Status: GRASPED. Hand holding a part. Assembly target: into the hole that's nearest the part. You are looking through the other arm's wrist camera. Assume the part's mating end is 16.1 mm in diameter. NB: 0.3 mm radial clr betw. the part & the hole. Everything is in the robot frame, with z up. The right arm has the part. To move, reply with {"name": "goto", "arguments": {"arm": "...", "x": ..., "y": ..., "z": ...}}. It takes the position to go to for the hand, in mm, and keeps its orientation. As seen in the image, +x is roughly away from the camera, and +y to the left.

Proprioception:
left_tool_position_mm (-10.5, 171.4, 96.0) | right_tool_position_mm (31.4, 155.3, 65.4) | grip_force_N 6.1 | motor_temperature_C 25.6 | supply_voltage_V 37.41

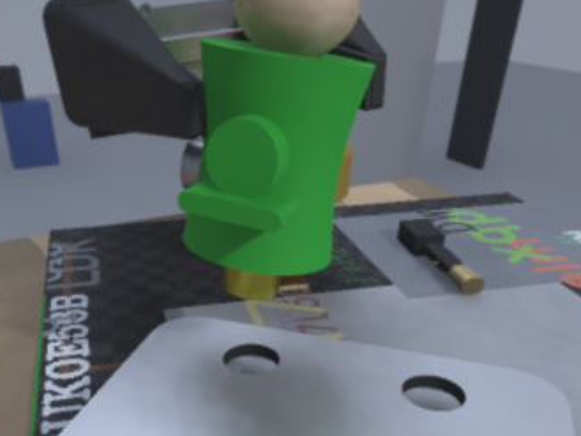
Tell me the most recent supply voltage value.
37.41 V
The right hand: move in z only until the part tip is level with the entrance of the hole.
{"name": "goto", "arguments": {"arm": "right", "x": 31.4, "y": 155.3, "z": 43.3}}
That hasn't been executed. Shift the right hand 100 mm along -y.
{"name": "goto", "arguments": {"arm": "right", "x": 31.4, "y": 55.3, "z": 65.4}}
